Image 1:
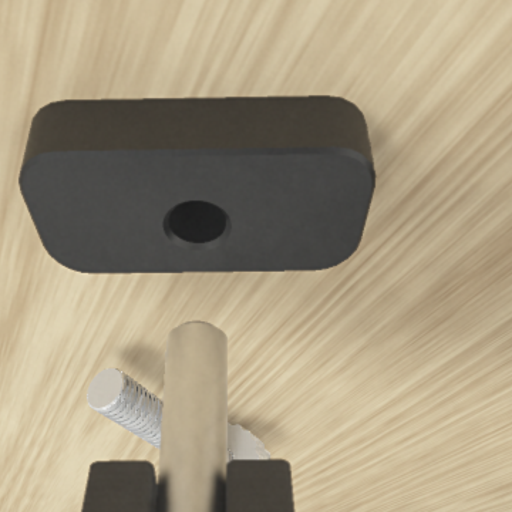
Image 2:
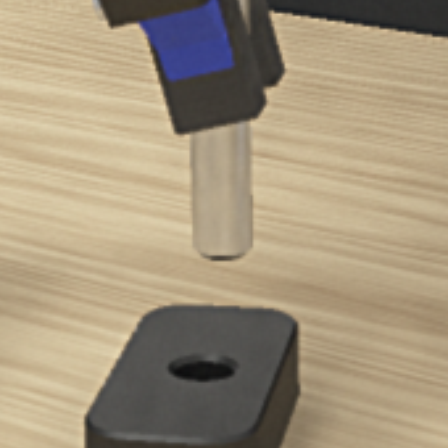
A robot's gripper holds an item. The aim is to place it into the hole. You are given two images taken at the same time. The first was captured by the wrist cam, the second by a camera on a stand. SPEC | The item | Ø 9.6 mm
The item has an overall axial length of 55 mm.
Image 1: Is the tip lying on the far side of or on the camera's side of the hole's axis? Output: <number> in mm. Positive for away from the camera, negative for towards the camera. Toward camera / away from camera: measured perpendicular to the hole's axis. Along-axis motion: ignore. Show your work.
Image 1: tip at [197, 333], hole at [197, 226]
Image 2: tip at [223, 253], hole at [203, 367]
Let g be the gap along the axis, d the offset away from image 1's camera, and s the offset to the right in image 1
s ≈ 0.5 mm
In image 1 it looks 16.2 mm out along the axis: 0.71 g + 0.7 d = 16.2
In image 2 it looks 17.7 mm out along the axis: 0.93 g - 0.1 d + 0.36 s = 17.7
Solving: g = 19.2 mm, d = 3.6 mm
Answer: 3.6

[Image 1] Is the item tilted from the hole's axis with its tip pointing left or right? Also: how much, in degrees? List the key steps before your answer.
Tip at [197, 333]
20 mm back along its center line: [193, 450]
If it were straight, that would be at [195, 450]
The difference has a component of 1.3 px left
At about 7.05 px/mm, that's 1.3 / 7.05 = 0.2 mm
Its back end leans asin(0.2 / 20) = 1° that way, so its tip points right
Answer: 1 degree right

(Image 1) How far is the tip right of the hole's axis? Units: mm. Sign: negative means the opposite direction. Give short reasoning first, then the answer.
Tip at [197, 333], hole at [197, 226]
Gap along the axis ≈ 19.3 mm
Pushed straight in, it lands at [199, 241]
Its miss has a component of 2.8 px right
Scale that way ≈ 5.85 px/mm
Offset = 2.8 / 5.85 = 0.5 mm
Answer: 0.5

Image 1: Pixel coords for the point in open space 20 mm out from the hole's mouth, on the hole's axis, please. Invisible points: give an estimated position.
[194, 324]

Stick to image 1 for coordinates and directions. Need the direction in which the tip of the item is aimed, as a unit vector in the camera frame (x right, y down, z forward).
[0.00, -0.88, 0.47]

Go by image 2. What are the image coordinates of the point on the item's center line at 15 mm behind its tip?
[220, 162]

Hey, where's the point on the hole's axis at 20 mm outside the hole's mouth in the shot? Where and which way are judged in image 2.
[200, 248]

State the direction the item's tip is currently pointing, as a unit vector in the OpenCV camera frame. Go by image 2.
[0.04, 0.97, 0.23]

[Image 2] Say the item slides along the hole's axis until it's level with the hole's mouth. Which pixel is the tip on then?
[225, 368]

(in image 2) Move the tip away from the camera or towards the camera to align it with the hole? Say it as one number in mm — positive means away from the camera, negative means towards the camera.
0.5

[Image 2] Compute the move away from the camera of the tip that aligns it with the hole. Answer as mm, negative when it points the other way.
0.5
